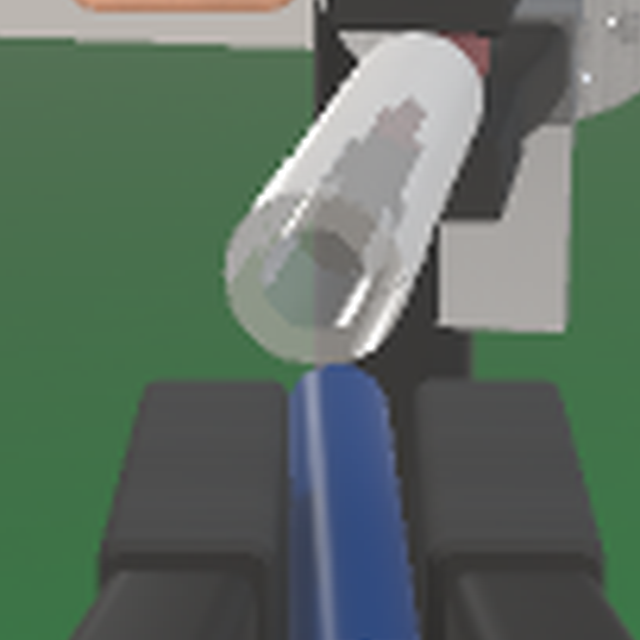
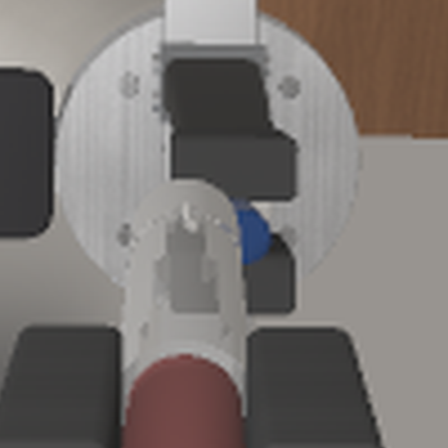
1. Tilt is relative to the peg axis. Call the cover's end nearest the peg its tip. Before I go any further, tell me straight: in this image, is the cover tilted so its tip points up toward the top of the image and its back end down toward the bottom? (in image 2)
Yes
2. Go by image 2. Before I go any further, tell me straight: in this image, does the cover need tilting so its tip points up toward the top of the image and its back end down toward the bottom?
No
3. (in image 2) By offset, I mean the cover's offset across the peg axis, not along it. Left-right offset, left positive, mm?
8.0 mm
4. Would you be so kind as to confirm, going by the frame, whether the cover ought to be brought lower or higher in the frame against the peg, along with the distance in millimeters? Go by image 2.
Lower, 1.6 mm
